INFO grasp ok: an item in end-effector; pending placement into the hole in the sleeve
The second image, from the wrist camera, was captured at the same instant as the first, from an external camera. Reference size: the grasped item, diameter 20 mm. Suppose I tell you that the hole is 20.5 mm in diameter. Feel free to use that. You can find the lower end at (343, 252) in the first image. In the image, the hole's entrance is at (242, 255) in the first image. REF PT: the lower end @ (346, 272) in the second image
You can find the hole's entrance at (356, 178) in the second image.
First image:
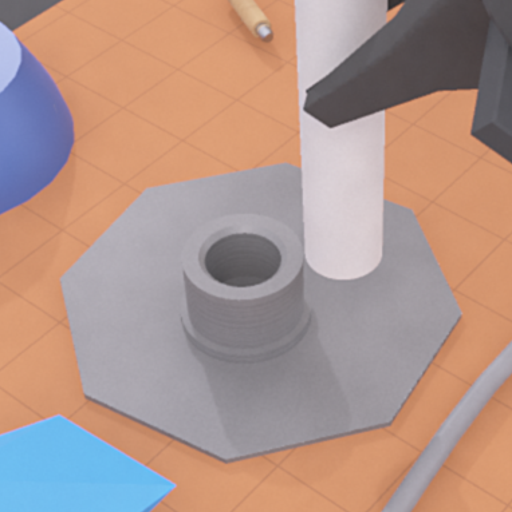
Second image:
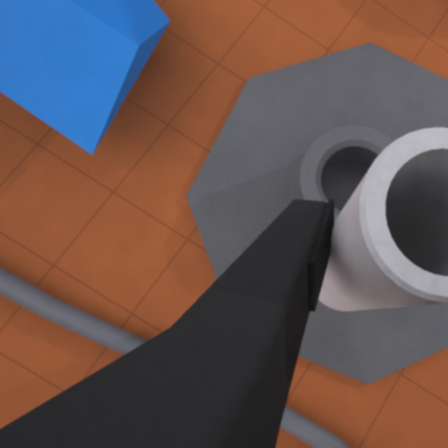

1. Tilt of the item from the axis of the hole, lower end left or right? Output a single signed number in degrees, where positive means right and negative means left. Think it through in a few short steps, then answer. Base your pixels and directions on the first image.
Lower end at (343, 252)
50 mm back along its center line: (342, 97)
If it were straight, that would be at (346, 99)
The difference has a component of 4.1 px left
At about 4.33 px/mm, that's 4.1 / 4.33 = 0.9 mm
Its back end leans asin(0.9 / 50) = 1° that way, so its lower end points right
Answer: 1
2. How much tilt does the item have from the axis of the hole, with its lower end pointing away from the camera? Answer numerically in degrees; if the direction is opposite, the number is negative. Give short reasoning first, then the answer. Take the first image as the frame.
If it were straight, the item would be seen about 45° from end-on
It's seen about 46° from end-on
Its back end leans 46 - 45 = 1° away from the camera, so its lower end points toward the camera
Answer: -1
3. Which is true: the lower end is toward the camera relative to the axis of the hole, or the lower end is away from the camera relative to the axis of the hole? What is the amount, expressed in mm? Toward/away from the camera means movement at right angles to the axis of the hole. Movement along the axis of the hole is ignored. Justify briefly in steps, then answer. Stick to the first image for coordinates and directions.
The first image: lower end at (343, 252), hole at (242, 255)
The second image: lower end at (346, 272), hole at (356, 178)
Let g be the gap along the axis, d the offset away from the first image's camera, and s the offset to the right in the first image
s ≈ 26.5 mm
In the first image it looks -0.7 mm out along the axis: 0.71 g + 0.71 d - 0.04 s = -0.7
In the second image it looks 10.6 mm across the axis (right is positive): 0.78 d + 0.62 s = 10.6
Solving: g = 8.0 mm, d = -7.5 mm
Answer: Toward, 7.5 mm
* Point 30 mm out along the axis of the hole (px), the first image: (237, 170)
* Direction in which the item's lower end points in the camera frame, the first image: [0.01, 0.68, 0.73]
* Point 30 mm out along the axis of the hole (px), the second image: (374, 150)
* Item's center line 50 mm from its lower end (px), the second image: (383, 250)
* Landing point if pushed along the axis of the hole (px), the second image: (342, 274)
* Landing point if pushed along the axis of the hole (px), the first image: (343, 273)
